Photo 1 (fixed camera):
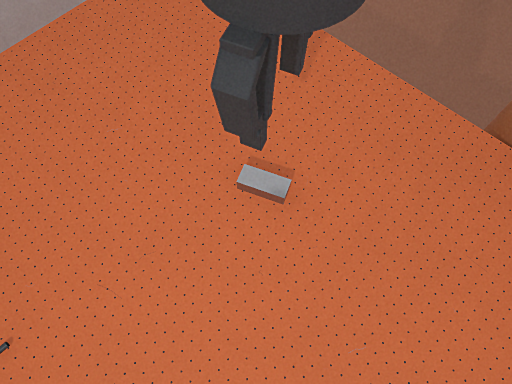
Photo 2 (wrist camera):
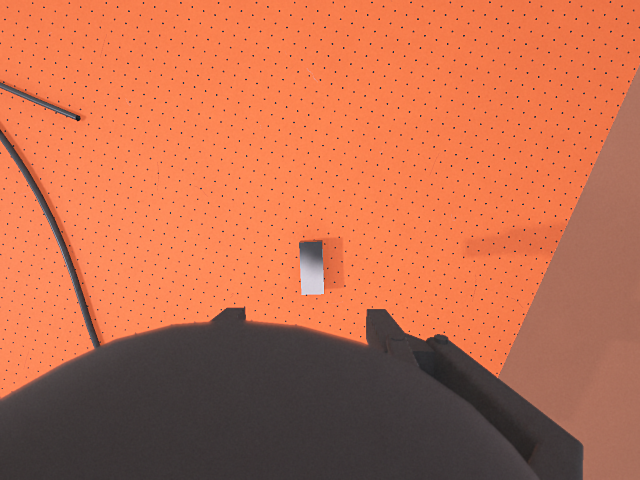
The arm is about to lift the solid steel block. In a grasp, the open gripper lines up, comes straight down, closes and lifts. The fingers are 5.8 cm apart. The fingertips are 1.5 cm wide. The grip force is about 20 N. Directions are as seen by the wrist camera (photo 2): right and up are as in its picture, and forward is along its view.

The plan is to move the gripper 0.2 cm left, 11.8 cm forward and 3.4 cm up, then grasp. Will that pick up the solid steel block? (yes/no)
yes

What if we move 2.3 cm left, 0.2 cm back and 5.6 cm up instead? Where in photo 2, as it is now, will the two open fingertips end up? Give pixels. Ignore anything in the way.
[196, 205] and [318, 205]

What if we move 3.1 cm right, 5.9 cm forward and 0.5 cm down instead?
[313, 304] and [395, 304]

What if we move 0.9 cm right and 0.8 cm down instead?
[264, 338] and [384, 340]

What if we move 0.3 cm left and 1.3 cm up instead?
[238, 294] and [358, 296]

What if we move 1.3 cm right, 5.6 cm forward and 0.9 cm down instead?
[287, 310] and [371, 311]

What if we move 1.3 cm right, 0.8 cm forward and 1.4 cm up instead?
[274, 289] and [388, 290]

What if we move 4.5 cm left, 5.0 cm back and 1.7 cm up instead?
[47, 317] and [240, 319]

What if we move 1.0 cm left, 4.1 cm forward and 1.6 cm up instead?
[247, 277] and [338, 278]
